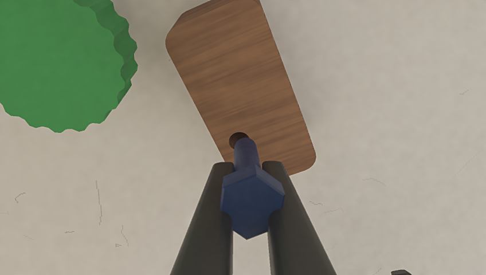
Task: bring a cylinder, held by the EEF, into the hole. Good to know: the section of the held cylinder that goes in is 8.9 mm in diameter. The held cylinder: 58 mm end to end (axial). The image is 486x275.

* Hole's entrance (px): [239, 141]
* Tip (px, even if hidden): [245, 147]
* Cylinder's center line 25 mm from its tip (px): [247, 167]
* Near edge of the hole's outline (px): [239, 132]
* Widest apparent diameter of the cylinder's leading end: 17 px
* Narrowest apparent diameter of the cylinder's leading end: 16 px
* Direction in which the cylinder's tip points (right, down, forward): [-0.02, -0.23, 0.97]
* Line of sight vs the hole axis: 30 degrees
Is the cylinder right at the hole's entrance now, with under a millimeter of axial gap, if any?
No
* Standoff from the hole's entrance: 9.7 mm
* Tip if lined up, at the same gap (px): [239, 153]
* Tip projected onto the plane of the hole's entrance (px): [245, 136]
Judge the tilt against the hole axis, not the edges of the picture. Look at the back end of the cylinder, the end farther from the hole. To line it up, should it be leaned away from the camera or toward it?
Away
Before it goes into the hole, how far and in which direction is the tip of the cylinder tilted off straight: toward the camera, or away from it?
16° away from the camera
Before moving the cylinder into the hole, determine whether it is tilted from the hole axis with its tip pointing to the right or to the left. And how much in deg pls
1 degree left
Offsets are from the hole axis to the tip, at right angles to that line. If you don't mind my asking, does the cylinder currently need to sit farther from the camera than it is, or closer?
farther
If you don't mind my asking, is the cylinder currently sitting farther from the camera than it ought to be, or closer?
closer
